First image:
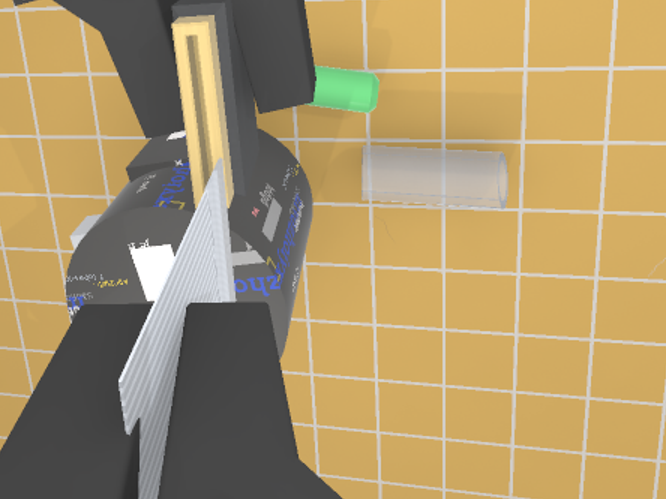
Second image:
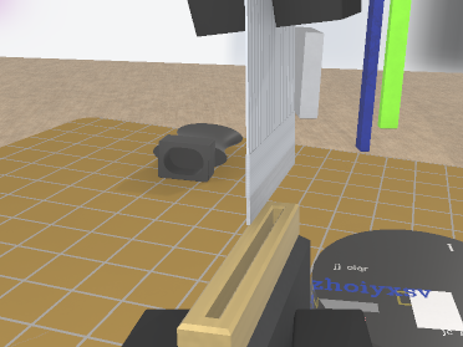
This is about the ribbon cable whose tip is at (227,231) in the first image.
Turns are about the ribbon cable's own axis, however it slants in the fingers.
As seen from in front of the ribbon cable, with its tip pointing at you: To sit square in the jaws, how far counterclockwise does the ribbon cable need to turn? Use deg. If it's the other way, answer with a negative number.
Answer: 4
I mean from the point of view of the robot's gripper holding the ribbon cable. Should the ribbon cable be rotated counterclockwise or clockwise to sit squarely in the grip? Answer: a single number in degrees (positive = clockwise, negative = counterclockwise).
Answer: 4
